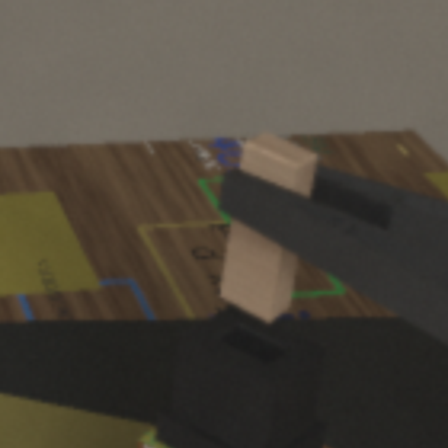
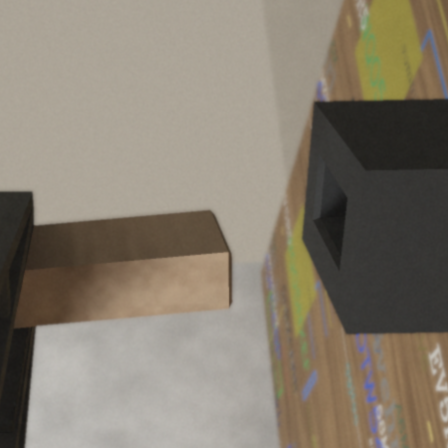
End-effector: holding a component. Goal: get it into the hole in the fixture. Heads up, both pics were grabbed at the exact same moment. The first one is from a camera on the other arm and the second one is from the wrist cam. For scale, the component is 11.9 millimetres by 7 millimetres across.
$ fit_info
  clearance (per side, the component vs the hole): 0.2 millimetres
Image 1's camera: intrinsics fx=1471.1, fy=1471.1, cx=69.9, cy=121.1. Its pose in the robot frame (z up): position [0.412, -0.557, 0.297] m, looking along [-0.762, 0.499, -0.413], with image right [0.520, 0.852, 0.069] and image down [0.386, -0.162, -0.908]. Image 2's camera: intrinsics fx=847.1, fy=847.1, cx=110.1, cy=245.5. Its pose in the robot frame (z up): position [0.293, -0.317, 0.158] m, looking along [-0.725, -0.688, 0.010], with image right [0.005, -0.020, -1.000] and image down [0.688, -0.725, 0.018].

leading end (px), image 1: (253, 303)
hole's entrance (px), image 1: (253, 342)
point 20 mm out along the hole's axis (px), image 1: (265, 257)
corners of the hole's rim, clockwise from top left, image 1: (218, 337), (238, 324), (288, 348), (267, 362)
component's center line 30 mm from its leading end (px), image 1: (276, 174)
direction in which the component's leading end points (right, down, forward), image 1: [-0.08, 0.87, 0.48]
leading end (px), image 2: (223, 256)
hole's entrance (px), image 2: (328, 210)
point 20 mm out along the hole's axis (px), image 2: (155, 213)
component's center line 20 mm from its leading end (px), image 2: (51, 272)
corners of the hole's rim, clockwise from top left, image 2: (319, 160), (345, 201), (338, 263), (314, 217)
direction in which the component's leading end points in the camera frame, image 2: [1.00, -0.09, 0.02]
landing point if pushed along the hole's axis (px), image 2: (328, 254)
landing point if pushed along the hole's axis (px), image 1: (246, 355)
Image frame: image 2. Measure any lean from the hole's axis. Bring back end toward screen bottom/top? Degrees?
Toward screen top, 4.0°
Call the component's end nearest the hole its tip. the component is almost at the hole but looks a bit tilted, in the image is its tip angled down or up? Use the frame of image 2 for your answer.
its tip is angled up.
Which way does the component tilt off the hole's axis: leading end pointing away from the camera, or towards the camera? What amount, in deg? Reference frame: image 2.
away, 1.8 degrees
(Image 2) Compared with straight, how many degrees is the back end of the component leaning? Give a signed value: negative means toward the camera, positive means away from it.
-1.8°
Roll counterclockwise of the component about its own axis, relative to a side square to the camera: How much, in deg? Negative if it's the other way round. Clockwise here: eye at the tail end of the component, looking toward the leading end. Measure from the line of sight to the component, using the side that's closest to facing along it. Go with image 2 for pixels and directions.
-26.7
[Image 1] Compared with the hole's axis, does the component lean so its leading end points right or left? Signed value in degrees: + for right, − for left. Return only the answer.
-1.4
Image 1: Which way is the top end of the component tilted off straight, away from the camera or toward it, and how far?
Toward the camera, 4.2 degrees
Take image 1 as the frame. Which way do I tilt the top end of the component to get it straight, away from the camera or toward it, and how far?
Away from the camera, 4.2 degrees
